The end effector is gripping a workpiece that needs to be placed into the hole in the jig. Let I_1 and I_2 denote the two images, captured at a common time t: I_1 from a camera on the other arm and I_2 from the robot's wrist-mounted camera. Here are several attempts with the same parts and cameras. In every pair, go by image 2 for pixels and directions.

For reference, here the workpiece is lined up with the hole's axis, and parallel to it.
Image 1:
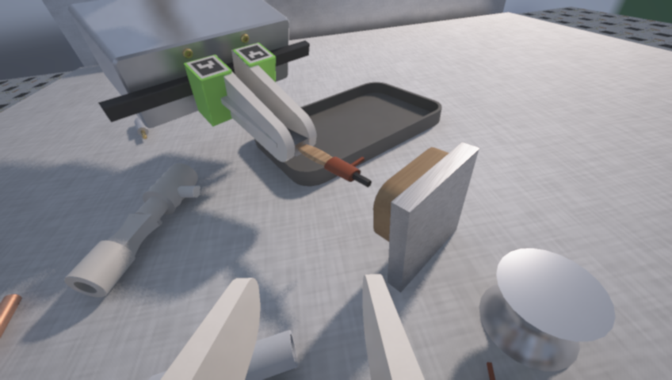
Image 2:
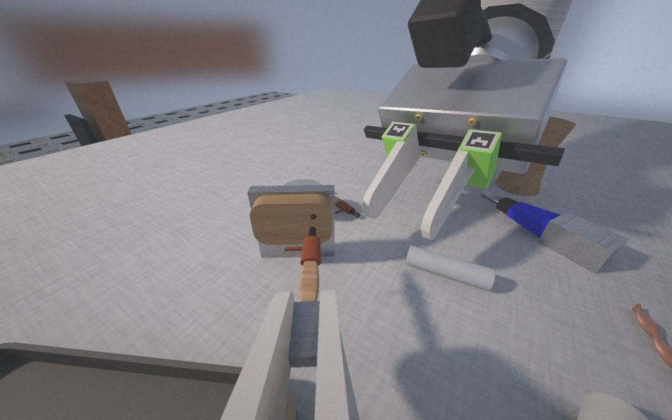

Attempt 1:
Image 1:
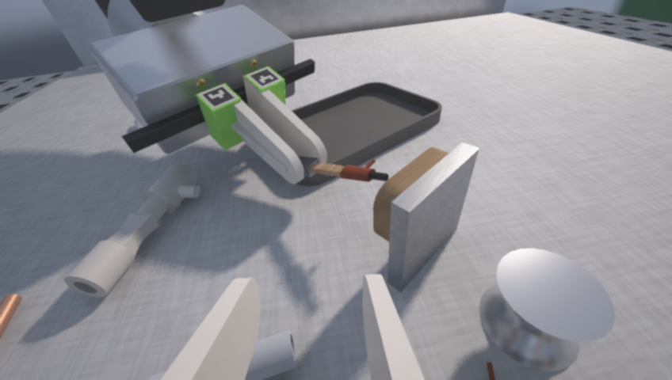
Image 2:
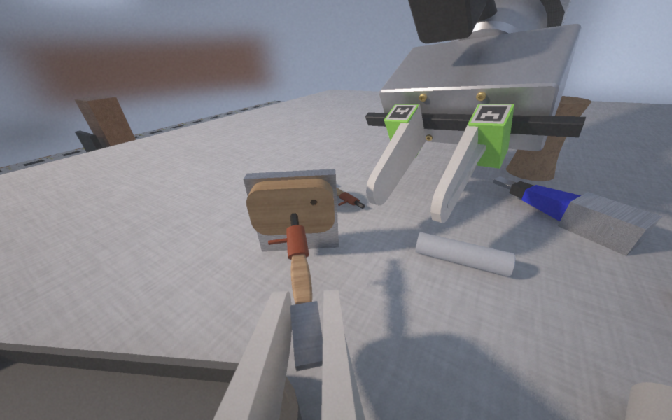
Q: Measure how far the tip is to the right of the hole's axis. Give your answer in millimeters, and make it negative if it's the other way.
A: -9.0

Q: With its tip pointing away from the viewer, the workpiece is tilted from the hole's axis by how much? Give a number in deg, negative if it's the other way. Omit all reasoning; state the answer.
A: -12

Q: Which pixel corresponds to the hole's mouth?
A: (314, 202)

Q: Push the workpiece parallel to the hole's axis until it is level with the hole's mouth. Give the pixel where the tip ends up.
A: (295, 205)
